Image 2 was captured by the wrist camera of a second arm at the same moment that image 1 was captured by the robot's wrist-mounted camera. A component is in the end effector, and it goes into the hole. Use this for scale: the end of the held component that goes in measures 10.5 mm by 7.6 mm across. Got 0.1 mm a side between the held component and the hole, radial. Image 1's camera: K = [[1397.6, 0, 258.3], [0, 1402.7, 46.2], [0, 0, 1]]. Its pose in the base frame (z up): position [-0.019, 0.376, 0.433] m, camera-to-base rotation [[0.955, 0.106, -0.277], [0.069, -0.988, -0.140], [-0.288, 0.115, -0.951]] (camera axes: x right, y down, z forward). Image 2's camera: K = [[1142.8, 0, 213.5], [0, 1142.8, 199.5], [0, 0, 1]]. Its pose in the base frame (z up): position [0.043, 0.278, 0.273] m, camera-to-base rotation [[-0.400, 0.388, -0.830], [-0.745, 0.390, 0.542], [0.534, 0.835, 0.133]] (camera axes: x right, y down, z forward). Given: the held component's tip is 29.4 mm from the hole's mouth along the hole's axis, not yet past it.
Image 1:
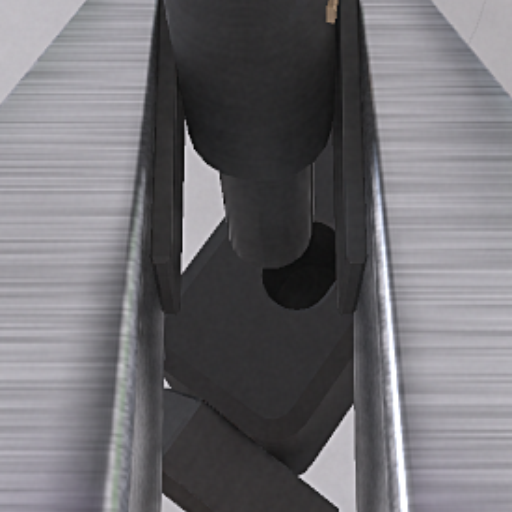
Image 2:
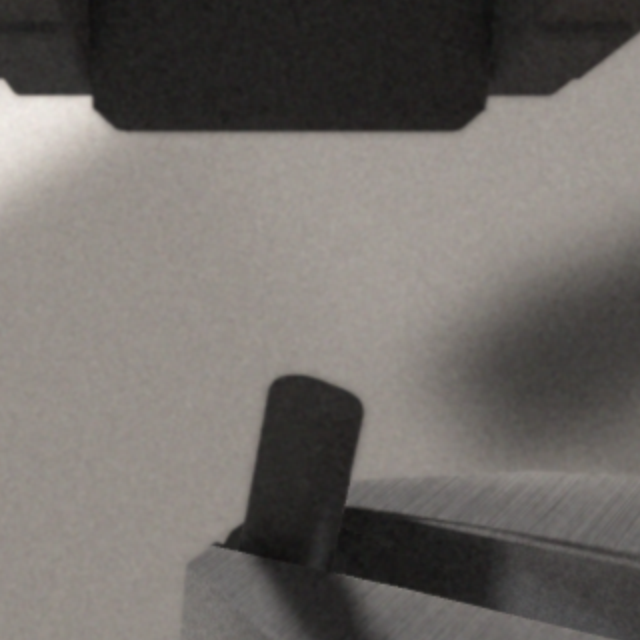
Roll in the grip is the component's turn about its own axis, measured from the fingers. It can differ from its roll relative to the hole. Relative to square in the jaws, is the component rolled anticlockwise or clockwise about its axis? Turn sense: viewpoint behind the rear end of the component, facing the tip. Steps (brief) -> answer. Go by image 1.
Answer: Across its tip, its midline runs from (233,214) to (311,222)
Square in the fingers, that would run from (233,219) to (311,217)
So it's rolled about 8° clockwise
Answer: Clockwise
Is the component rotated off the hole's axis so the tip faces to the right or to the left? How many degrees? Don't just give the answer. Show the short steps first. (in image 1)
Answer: Tip at (272,218)
30 mm back along its center line: (255,38)
If it were straight, that would be at (256,102)
The difference has a component of 0.9 px to the left
At about 13.56 px/mm, that's 0.9 / 13.56 = 0.1 mm
Its rear end leans asin(0.1 / 30) = 0° that way
Answer: 0 deg
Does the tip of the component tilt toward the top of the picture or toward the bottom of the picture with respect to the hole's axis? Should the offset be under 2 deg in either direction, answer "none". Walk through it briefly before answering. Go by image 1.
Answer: Tip at (272,218)
30 mm back along its center line: (255,38)
If it were straight, that would be at (256,102)
The difference has a component of 66.4 px toward the top of the picture
At about 12.61 px/mm, that's 66.4 / 12.61 = 5.3 mm
Its rear end leans asin(5.3 / 30) = 10° that way, so its tip points toward the bottom of the picture
Answer: Down
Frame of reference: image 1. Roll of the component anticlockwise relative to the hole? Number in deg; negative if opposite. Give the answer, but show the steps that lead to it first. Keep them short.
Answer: Across its tip, its midline runs from (233,214) to (311,222)
Matched to the hole, that would run from (241,198) to (304,239)
So it's rolled about 29° anticlockwise
Answer: 29
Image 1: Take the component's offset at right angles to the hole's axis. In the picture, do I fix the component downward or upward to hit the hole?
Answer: Fix it upward in the picture.
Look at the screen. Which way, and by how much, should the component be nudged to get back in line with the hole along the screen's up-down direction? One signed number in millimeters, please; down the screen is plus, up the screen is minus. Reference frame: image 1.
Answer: -3.2 mm
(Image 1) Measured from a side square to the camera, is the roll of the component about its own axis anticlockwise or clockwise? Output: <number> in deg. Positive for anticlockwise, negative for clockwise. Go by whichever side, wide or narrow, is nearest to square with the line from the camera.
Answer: -12
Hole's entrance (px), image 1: (304,264)
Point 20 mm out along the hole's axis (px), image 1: (300,213)
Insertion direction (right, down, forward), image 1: [0.05, 0.39, 0.92]
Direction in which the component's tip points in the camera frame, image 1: [0.05, 0.55, 0.83]
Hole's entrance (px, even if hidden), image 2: (282,117)
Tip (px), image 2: (316,395)
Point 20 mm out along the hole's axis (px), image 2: (279,311)
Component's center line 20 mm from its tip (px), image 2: (285,553)
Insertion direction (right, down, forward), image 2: [0.00, -0.97, -0.25]
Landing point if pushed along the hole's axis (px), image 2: (323,117)
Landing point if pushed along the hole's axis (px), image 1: (282,292)
